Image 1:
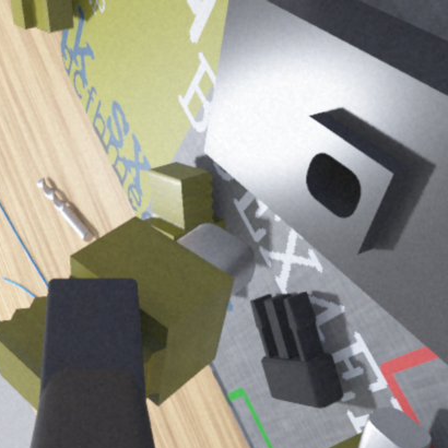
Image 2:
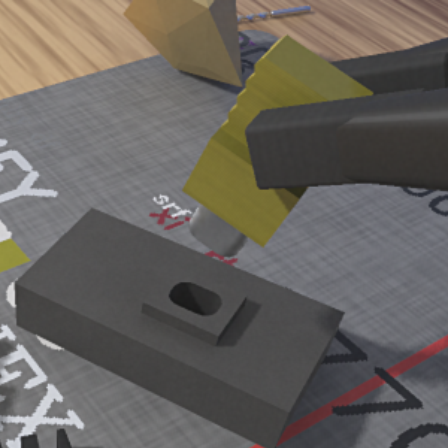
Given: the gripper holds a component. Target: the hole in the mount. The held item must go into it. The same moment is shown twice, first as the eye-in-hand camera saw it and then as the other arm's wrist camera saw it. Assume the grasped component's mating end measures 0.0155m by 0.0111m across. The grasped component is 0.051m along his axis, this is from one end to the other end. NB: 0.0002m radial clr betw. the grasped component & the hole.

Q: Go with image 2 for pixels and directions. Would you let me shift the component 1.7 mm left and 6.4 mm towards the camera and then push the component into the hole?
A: No. That move goes the wrong way. Swing the component's tail end 16 degrees left and 6 degrees away from the camera, pivoting on its tip. Move the component 1.7 mm left and 6.4 mm away from the camera. Then guide it straight in.
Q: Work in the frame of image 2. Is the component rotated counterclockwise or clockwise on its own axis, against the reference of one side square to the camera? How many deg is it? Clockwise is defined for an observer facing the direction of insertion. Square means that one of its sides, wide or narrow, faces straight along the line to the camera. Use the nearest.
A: clockwise, 4 degrees
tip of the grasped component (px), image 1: x=225, y=252
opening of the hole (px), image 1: x=332, y=185
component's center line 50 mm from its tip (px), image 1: x=39, y=387
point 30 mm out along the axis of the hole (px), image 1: x=218, y=222
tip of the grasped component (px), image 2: x=215, y=235
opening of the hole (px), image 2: x=195, y=298
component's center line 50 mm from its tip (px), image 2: x=316, y=80
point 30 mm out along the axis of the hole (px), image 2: x=212, y=218
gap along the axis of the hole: 29.5 mm
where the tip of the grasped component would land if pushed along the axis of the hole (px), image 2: x=197, y=314
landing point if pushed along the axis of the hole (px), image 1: x=335, y=214
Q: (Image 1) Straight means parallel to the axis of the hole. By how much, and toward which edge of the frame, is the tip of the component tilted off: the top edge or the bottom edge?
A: 13° toward the top edge
